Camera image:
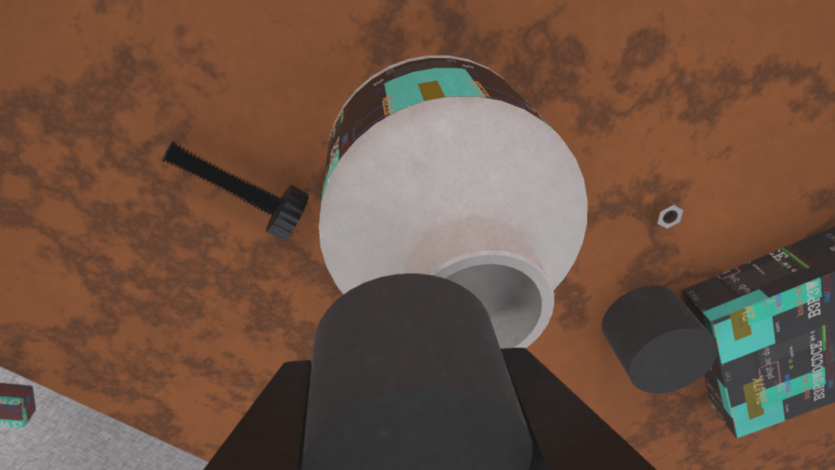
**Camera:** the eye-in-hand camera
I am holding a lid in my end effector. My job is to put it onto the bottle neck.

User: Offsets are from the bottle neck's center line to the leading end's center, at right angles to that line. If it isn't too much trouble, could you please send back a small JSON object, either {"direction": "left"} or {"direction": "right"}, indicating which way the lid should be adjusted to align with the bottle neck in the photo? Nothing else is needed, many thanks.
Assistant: {"direction": "right"}

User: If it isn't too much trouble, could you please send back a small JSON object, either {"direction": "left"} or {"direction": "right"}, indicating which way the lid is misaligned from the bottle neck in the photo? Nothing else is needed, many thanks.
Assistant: {"direction": "left"}
